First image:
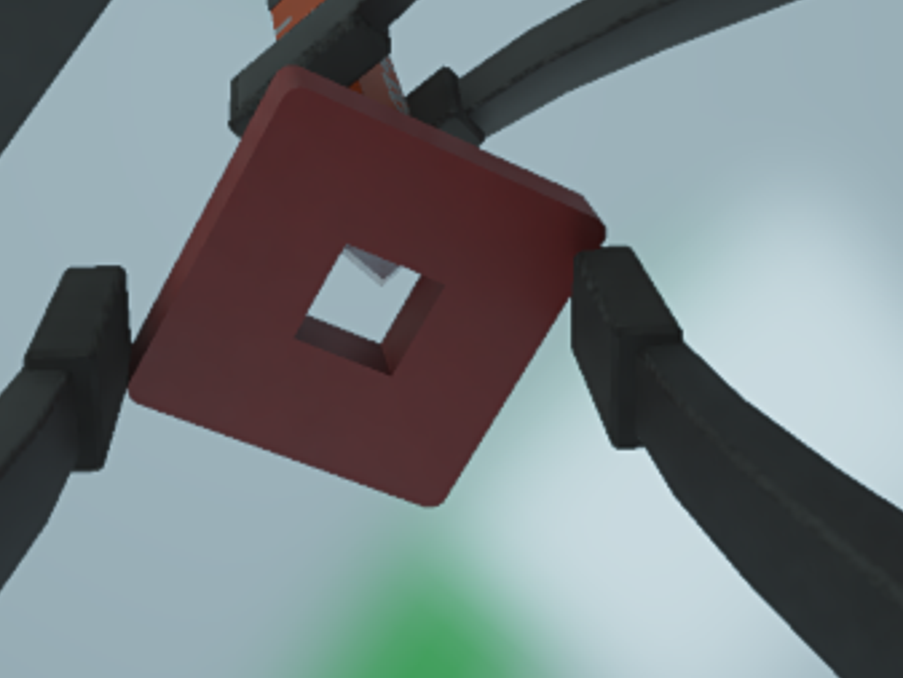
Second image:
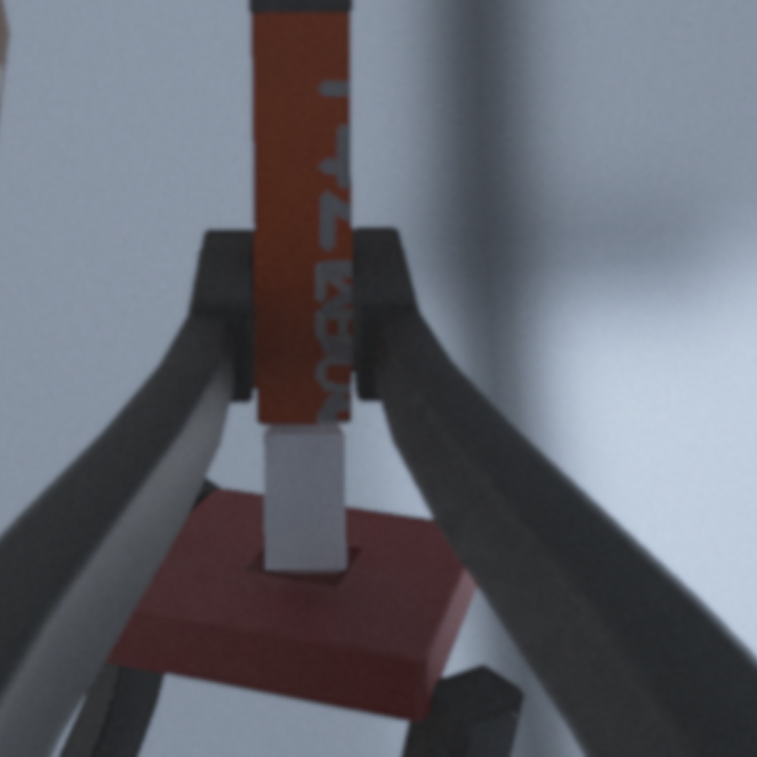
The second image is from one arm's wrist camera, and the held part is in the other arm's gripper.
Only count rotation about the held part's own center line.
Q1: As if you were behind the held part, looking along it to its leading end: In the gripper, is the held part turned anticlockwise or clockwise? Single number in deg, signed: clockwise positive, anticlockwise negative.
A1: 30
